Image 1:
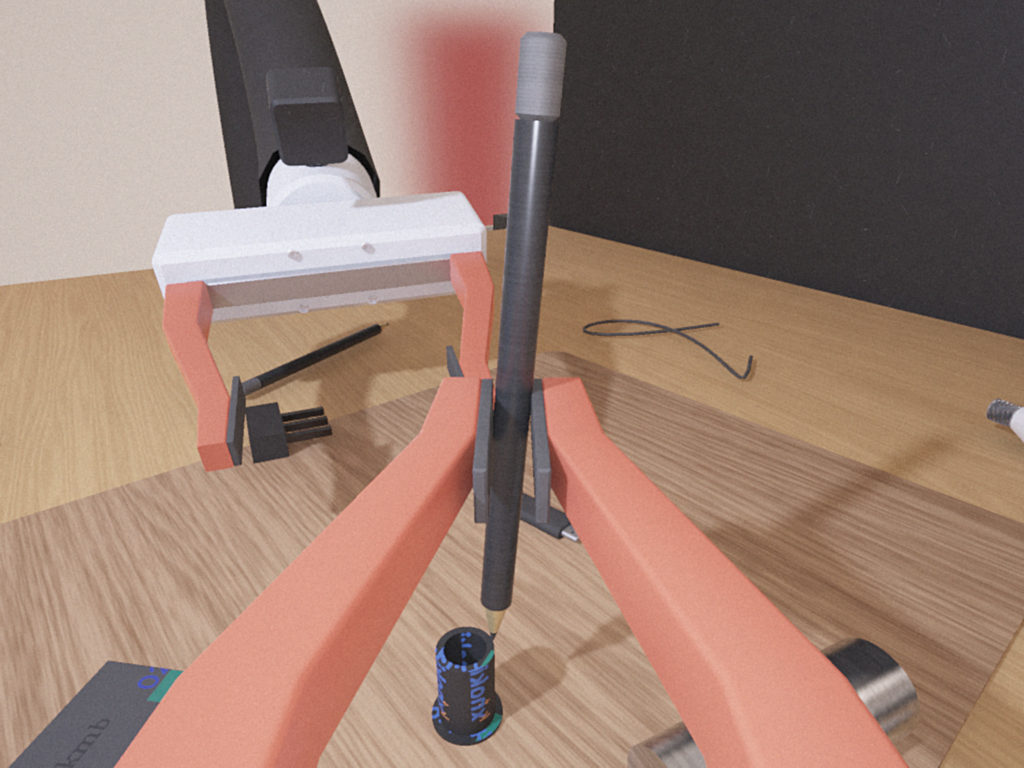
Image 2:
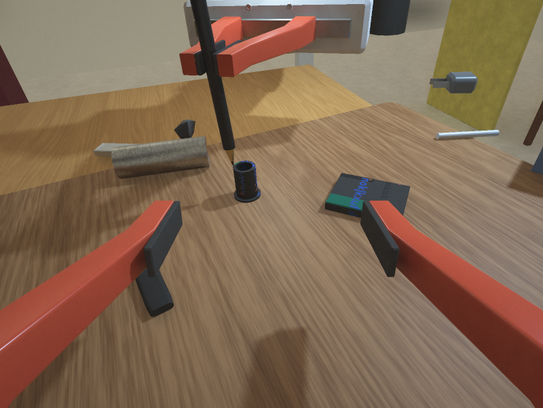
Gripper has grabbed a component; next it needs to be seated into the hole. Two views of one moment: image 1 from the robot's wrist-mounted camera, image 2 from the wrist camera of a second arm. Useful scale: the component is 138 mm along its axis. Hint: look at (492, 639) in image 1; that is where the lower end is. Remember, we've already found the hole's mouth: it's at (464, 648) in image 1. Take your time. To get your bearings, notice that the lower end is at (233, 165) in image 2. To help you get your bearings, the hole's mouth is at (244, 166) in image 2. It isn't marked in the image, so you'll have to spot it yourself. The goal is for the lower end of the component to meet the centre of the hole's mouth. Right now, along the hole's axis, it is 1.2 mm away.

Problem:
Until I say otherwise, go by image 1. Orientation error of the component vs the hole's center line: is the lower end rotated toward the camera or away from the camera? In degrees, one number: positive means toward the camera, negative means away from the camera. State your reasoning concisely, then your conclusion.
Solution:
If it were straight, the component would be seen about 45° from end-on
It's seen about 44° from end-on
Its back end leans 45 - 44 = 1° toward the camera, so its lower end points away from the camera
So: -1

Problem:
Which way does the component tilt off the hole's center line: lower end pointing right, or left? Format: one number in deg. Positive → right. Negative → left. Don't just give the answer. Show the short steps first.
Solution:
Lower end at (492, 639)
50 mm back along its center line: (506, 473)
If it were straight, that would be at (490, 472)
The difference has a component of 16.4 px right
At about 4.39 px/mm, that's 16.4 / 4.39 = 3.7 mm
Its back end leans asin(3.7 / 50) = 4° that way, so its lower end points left
So: -4

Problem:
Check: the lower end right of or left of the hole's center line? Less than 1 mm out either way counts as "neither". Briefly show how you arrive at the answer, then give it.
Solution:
Lower end at (492, 639), hole at (464, 648)
Gap along the axis ≈ 1.2 mm
Pushed straight in, it lands at (492, 642)
Its miss has a component of 28.0 px right
Scale that way ≈ 3.88 px/mm
Offset = 28.0 / 3.88 = 7.2 mm
So: right

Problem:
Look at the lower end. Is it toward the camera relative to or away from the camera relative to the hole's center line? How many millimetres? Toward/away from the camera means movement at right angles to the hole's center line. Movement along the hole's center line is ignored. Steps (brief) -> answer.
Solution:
Image 1: lower end at (492, 639), hole at (464, 648)
Image 2: lower end at (233, 165), hole at (244, 166)
Let g be the gap along the axis, d the offset away from image 1's camera, and s the offset to the right in image 1
s ≈ 7.2 mm
In image 1 it looks 1.7 mm out along the axis: 0.7 g + 0.72 d - 0.02 s = 1.7
In image 2 it looks 1.5 mm out along the axis: 0.86 g - 0.48 d + 0.17 s = 1.5
Solving: g = 1.1 mm, d = 1.5 mm
So: away, 1.5 mm
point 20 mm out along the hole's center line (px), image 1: (462, 587)
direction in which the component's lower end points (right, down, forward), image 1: [-0.08, 0.91, 0.40]
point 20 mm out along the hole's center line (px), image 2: (241, 139)
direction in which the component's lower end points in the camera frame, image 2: [0.12, 0.80, 0.58]
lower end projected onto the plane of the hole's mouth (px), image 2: (233, 166)

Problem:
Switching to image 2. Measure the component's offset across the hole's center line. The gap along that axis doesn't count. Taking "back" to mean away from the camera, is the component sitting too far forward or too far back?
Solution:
too far back

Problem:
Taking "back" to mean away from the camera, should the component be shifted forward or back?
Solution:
forward
